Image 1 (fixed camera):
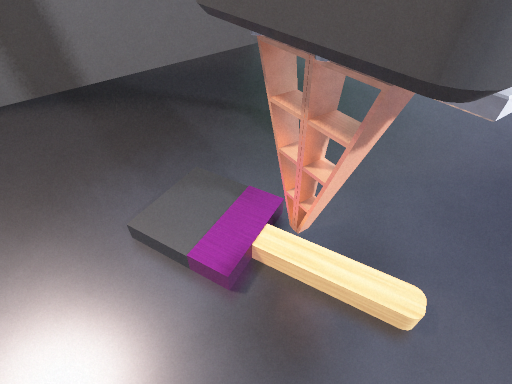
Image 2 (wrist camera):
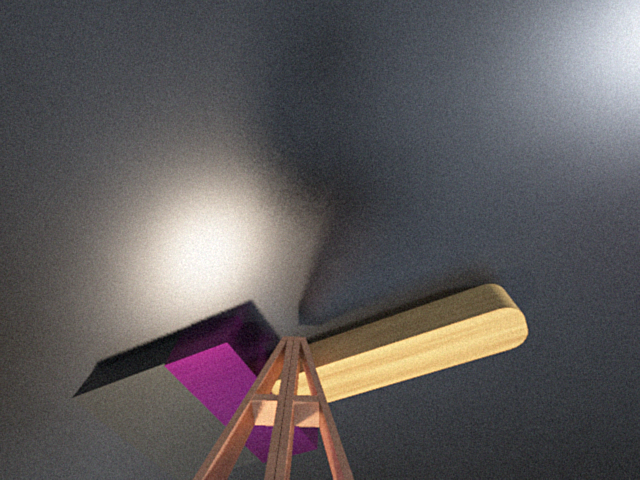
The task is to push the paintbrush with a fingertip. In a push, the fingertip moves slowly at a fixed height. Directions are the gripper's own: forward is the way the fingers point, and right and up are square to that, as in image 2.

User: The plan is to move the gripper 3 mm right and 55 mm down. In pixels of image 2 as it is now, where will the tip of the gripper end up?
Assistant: [304, 440]

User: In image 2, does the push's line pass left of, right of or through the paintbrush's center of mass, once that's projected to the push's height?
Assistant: Right of it

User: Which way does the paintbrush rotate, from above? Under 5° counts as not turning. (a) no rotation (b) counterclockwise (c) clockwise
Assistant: c

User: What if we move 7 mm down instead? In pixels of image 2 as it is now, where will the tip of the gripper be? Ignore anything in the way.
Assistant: [295, 360]

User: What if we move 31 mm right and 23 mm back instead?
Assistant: [400, 413]

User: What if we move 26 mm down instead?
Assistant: [296, 394]

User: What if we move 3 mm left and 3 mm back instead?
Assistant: [284, 351]
